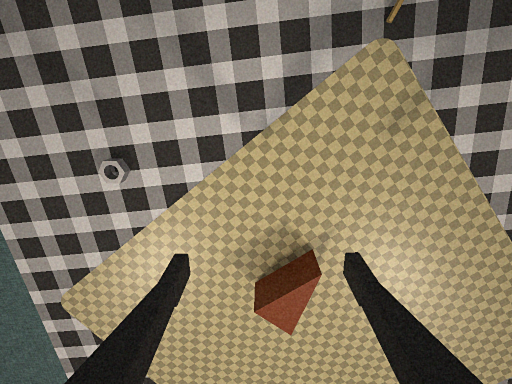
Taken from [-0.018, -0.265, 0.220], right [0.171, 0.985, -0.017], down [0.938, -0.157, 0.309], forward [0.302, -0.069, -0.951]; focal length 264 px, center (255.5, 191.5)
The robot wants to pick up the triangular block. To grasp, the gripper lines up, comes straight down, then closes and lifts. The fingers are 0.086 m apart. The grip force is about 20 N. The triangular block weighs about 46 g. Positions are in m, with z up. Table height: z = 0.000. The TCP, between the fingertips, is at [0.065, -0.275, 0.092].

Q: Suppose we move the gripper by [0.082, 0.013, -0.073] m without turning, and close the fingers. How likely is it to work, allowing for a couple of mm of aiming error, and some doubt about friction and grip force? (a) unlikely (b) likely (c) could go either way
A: b

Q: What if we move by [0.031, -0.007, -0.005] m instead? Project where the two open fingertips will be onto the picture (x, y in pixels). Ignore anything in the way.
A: [193, 304] and [333, 304]

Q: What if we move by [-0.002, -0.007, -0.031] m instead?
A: [190, 237] and [318, 236]

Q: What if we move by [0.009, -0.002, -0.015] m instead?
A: [196, 263] and [334, 262]

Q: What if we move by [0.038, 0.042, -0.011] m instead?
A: [272, 295] and [409, 295]

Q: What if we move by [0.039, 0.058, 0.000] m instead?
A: [300, 306] and [447, 306]

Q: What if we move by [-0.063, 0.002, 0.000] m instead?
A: [162, 153] and [338, 151]

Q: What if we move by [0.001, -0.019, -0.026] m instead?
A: [171, 246] and [302, 245]

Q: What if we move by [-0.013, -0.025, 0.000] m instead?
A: [139, 250] and [295, 249]
